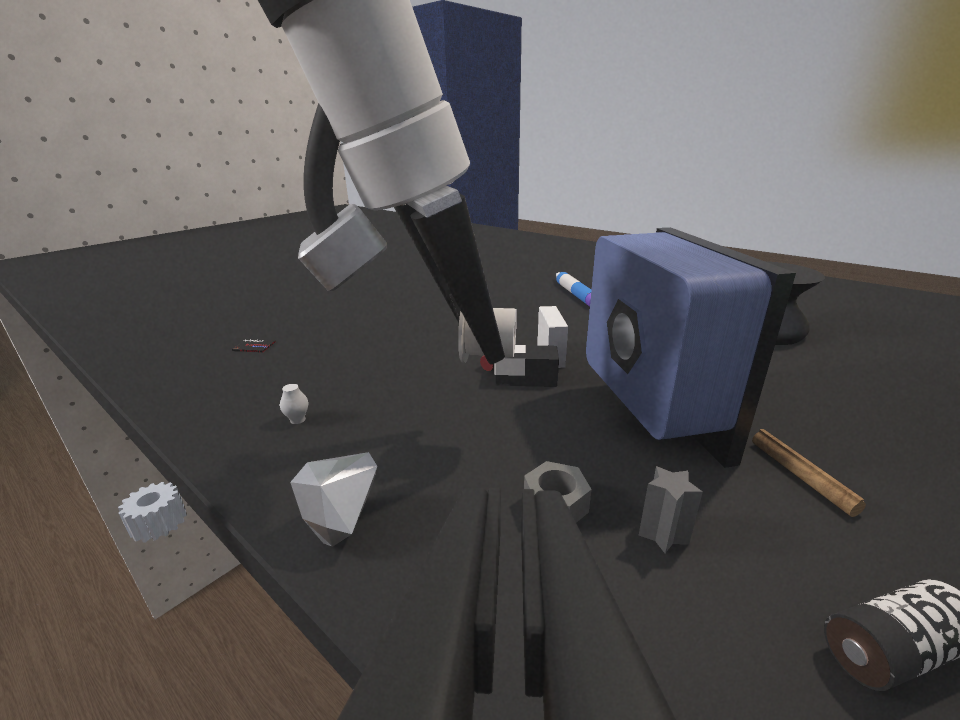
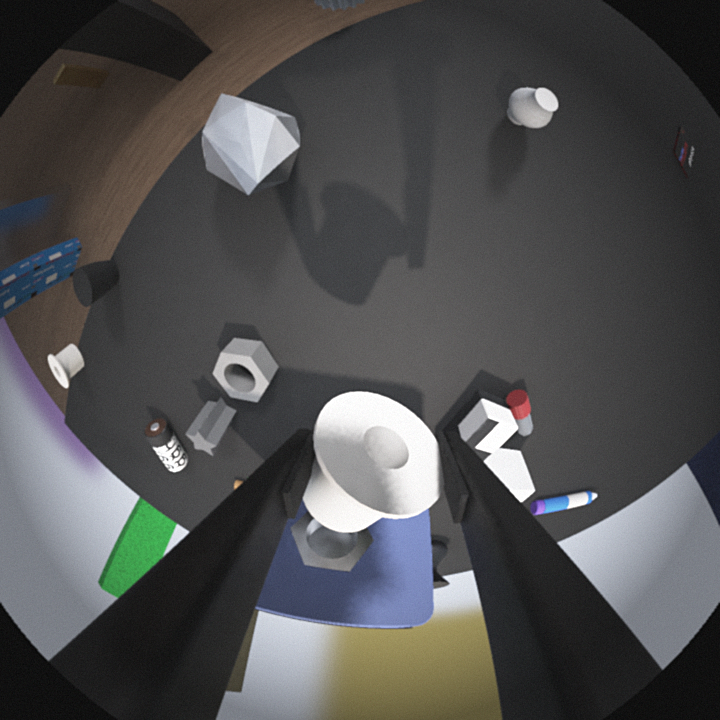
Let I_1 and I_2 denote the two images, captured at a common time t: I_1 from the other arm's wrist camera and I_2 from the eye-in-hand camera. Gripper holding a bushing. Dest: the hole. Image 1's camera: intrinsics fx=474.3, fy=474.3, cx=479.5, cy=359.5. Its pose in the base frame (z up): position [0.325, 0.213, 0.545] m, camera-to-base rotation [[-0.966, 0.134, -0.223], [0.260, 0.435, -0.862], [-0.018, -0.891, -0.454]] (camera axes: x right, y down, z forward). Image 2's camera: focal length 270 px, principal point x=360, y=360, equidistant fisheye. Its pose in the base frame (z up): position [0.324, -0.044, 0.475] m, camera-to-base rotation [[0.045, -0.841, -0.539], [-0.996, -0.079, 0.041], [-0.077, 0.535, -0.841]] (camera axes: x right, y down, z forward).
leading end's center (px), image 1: x=514, y=333
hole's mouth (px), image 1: x=623, y=336
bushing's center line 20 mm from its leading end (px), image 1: x=482, y=331
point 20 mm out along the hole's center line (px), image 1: x=593, y=339
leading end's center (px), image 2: x=342, y=492
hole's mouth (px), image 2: x=331, y=535
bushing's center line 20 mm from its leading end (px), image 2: x=368, y=466
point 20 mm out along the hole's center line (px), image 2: x=332, y=523
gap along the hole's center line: 70.7 mm
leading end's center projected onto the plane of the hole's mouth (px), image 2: x=334, y=549
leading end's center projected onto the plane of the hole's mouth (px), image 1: x=622, y=322
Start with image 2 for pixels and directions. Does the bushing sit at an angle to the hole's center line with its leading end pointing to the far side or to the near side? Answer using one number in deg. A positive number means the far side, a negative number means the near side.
+2
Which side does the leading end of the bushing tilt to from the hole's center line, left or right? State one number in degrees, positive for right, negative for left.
-19
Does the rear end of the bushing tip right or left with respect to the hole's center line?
right
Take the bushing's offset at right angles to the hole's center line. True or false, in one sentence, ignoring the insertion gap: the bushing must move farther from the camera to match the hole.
True, it must move farther from the camera.
